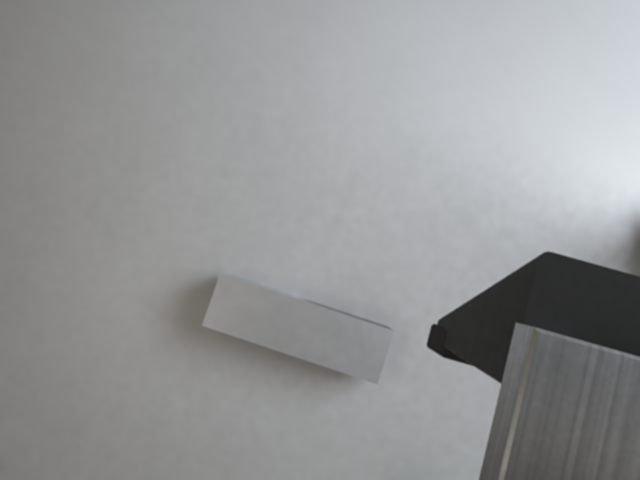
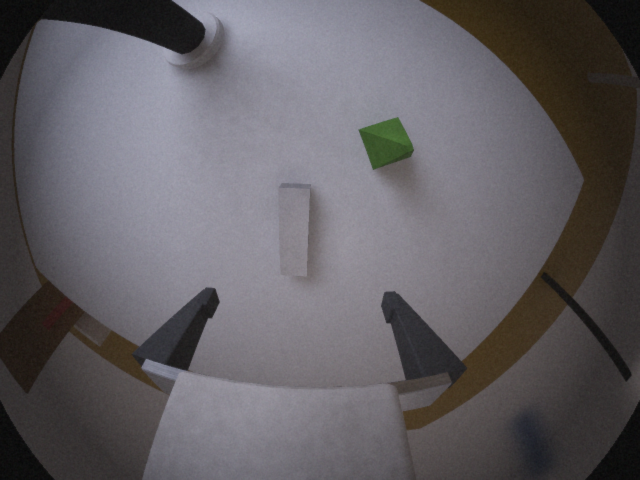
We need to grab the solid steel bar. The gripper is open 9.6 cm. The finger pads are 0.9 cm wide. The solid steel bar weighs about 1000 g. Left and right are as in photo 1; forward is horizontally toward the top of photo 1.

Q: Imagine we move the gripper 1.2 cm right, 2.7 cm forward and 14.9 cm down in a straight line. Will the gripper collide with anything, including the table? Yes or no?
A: No
